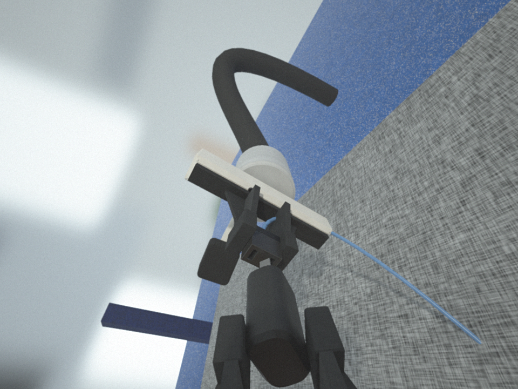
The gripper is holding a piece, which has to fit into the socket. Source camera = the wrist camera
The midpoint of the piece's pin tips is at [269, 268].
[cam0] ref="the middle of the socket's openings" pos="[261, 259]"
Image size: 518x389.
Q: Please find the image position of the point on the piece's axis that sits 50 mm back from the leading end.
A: [277, 346]
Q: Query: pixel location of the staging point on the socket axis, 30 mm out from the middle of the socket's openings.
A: [261, 298]
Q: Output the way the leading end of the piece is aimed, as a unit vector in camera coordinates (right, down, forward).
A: [-0.02, -0.34, 0.94]
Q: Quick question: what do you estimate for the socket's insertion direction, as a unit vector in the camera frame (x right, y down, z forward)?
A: [0.01, -0.41, 0.91]
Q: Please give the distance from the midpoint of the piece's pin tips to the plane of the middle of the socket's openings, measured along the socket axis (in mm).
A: 4.5 mm
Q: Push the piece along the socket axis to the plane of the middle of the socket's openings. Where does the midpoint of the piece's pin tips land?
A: [269, 263]
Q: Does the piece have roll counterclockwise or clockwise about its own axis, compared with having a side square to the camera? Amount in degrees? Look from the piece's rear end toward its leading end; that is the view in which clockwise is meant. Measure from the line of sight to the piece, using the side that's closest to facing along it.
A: counterclockwise, 20.2°
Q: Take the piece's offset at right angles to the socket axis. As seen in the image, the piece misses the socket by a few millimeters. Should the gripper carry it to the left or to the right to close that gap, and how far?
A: To the left, 4.8 mm
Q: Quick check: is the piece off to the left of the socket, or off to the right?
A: It's off to the right.
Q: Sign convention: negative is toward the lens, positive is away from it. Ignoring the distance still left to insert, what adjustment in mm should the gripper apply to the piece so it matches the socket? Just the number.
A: -3.2
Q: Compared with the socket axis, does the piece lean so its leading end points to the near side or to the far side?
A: far side
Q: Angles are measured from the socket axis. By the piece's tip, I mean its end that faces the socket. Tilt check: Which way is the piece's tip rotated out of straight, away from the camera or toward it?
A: The tip is rotated 4.3° away from the camera.
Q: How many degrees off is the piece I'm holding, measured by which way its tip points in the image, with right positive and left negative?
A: -2.2°
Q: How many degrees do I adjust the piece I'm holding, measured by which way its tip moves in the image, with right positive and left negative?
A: 2.2°
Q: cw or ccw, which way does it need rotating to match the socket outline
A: ccw
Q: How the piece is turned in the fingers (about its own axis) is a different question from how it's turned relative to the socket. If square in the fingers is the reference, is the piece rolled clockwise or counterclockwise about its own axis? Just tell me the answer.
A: counterclockwise
